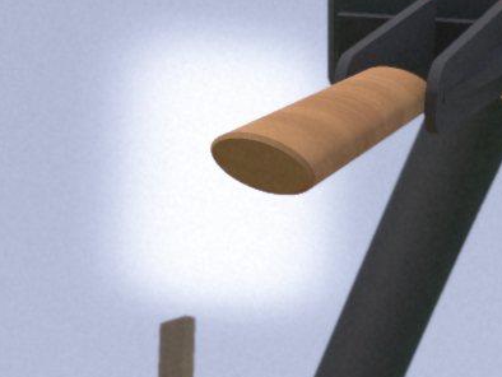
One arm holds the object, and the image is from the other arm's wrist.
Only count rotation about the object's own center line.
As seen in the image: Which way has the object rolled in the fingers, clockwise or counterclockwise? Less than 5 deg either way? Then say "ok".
Clockwise

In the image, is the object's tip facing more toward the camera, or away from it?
Toward
